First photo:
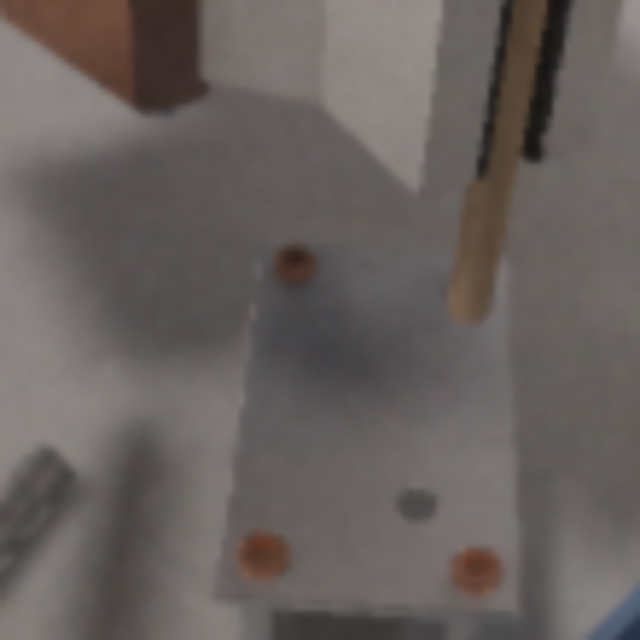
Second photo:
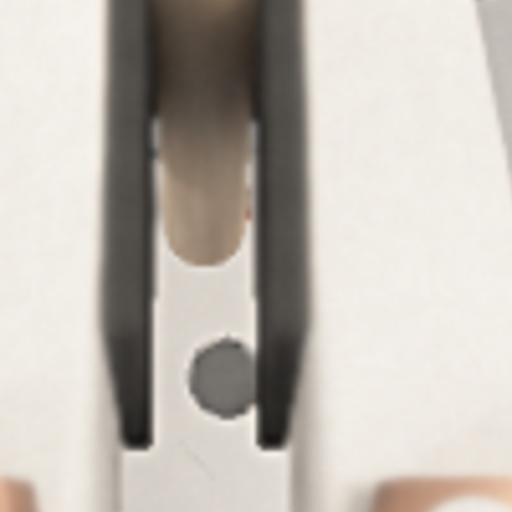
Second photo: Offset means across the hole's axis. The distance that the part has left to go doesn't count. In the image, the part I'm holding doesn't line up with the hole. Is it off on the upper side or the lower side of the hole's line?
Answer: upper
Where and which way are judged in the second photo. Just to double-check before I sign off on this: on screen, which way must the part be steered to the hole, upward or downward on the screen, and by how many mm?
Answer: Downward, 1 mm
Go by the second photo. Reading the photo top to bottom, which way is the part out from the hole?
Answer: Toward the top
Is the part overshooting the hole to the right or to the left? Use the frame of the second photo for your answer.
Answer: left
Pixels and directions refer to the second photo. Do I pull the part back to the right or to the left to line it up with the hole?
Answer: right
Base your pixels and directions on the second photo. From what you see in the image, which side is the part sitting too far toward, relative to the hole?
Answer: The left
